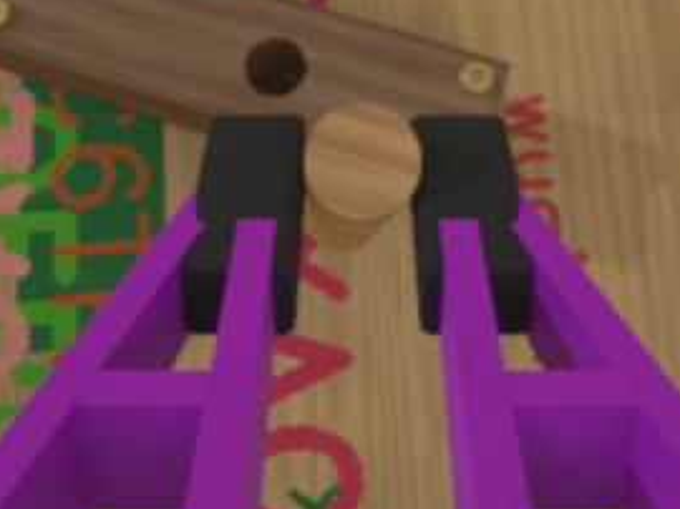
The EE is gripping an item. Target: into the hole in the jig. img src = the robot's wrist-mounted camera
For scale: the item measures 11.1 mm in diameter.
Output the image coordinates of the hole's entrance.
x=276, y=66
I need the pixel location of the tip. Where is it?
x=342, y=215
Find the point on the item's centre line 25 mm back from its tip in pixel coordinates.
x=348, y=198
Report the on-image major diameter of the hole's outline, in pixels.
61
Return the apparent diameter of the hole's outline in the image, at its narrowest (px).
58
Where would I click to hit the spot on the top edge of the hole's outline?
x=276, y=37
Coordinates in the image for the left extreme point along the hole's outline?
x=245, y=66
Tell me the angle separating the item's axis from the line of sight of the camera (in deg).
5
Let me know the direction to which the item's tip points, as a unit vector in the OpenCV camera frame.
[-0.05, 0.21, 0.98]
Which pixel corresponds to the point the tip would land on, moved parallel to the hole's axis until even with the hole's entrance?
x=344, y=240
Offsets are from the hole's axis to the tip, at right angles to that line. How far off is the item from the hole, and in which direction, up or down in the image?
32.3 mm down
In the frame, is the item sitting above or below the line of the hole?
Below
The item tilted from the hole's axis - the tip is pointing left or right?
left
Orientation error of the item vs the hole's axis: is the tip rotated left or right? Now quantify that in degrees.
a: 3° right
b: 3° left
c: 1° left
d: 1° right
b
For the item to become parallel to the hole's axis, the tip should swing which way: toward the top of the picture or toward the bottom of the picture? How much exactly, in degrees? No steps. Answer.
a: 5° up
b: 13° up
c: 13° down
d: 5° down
d
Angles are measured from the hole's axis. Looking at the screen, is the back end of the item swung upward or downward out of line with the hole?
downward
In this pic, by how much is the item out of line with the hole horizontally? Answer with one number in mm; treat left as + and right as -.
-12.7 mm
